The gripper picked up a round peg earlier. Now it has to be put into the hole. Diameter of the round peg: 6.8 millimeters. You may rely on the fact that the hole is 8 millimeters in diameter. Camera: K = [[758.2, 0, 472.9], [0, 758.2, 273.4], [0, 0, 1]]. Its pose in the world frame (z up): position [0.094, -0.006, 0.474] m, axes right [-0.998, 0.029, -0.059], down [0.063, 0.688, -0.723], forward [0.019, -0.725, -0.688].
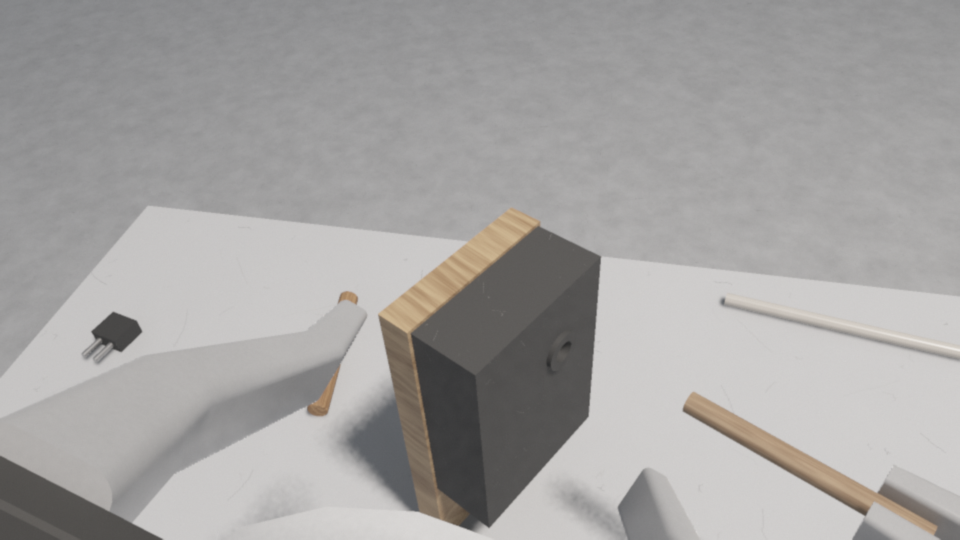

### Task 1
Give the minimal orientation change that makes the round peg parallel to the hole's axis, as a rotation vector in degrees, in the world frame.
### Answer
[0, 0, 0]
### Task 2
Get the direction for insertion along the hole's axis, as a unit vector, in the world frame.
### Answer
[0.74, -0.68, 0.00]
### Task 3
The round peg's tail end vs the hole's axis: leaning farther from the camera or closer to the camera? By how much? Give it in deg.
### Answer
0 degrees
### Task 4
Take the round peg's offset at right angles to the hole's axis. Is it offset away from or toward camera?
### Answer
Toward
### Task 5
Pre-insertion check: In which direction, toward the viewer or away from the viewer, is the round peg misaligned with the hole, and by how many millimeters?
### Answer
Toward the viewer, 2.0 mm
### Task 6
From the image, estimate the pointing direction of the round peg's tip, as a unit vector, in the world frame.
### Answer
[0.74, -0.68, 0.00]
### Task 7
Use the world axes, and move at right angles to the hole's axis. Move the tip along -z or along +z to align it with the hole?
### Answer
-z
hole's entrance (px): x=564, y=351
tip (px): x=688, y=401
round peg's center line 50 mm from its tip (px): x=860, y=498
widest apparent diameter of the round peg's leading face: 23 px
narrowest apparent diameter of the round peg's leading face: 5 px
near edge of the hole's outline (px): x=559, y=349
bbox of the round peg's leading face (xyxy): [682, 391, 694, 411]
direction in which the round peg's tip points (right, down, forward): [-0.75, -0.42, 0.51]
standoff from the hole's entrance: 42.3 mm
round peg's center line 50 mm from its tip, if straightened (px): x=860, y=498
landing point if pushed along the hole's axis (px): x=570, y=335
